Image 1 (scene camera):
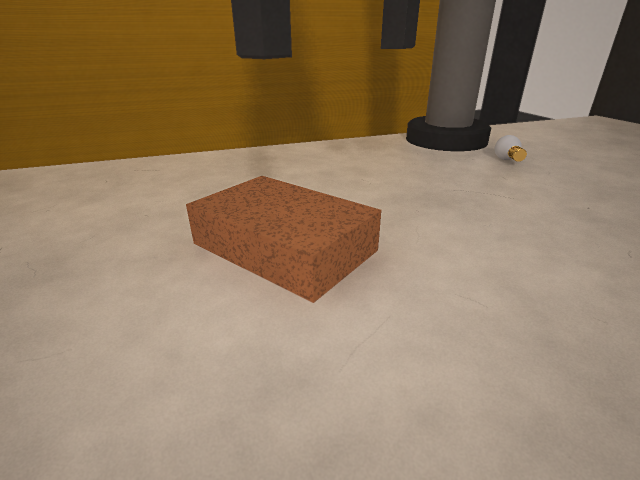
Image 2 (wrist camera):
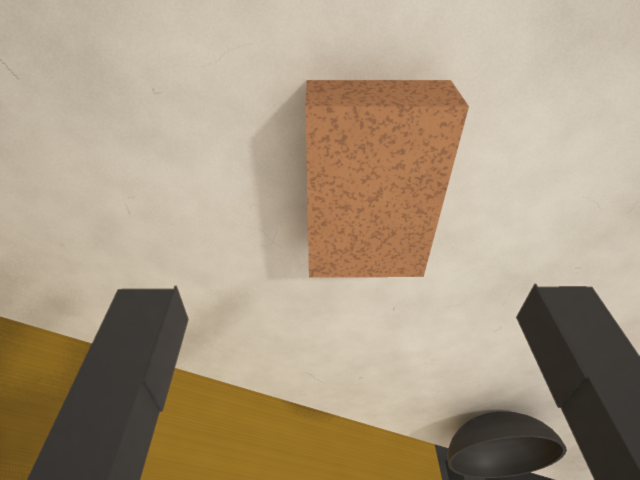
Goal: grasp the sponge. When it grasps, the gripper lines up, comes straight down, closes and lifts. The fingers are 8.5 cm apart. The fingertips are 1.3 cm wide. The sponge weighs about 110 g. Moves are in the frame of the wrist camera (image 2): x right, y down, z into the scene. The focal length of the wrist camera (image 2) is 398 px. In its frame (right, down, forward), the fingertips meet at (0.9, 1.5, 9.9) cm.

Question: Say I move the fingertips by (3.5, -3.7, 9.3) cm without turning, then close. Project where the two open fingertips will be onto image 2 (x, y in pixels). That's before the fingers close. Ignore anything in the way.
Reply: (322, 196) and (498, 195)

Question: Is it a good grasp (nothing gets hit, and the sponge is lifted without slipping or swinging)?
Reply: No
